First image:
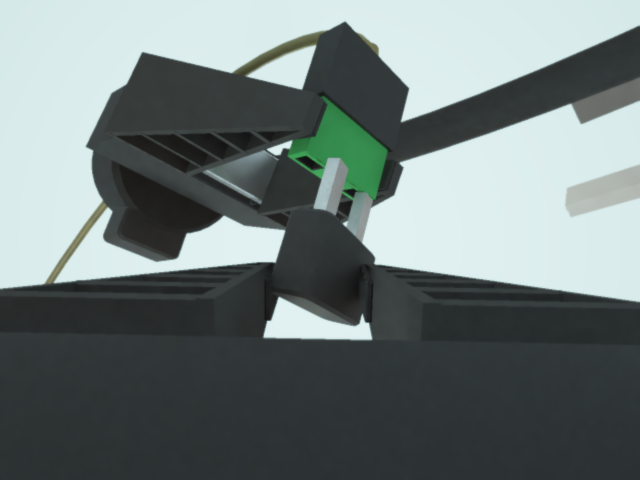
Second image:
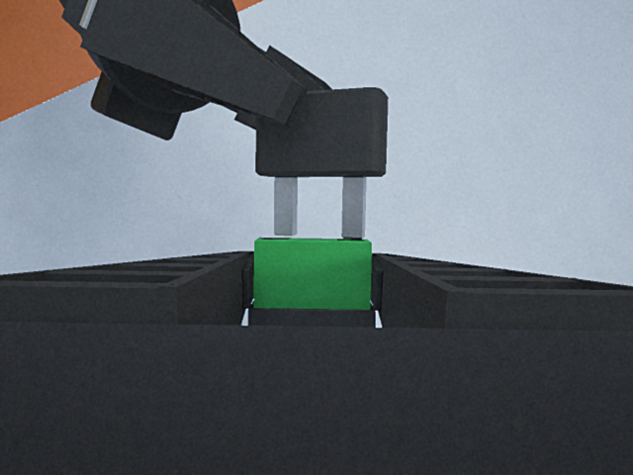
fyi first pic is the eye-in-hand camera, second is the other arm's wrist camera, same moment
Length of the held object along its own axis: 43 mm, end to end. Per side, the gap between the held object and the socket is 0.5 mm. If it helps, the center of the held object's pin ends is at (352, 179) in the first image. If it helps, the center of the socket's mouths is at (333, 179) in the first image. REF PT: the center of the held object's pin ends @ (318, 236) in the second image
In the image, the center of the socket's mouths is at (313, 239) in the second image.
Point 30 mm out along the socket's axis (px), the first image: (308, 266)
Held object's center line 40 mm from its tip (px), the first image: (319, 302)
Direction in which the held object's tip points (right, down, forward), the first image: [0.26, -0.93, 0.26]
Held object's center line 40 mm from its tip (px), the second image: (320, 104)
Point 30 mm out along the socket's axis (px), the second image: (314, 134)
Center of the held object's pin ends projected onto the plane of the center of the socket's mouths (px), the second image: (318, 237)
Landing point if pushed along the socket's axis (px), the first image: (352, 179)

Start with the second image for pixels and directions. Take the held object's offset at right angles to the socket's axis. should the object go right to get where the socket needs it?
no

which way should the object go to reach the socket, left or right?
left

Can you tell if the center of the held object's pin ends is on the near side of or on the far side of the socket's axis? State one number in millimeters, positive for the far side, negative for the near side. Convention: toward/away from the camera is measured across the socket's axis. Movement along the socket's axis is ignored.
7.2

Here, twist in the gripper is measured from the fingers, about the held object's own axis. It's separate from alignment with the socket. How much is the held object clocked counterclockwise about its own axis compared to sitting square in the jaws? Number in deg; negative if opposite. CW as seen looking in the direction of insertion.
27

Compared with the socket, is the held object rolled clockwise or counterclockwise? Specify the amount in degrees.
Clockwise, 19 degrees

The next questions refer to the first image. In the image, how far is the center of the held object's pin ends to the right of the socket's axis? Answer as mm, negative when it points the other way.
5.9

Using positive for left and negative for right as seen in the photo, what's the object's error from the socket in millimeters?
-5.9 mm
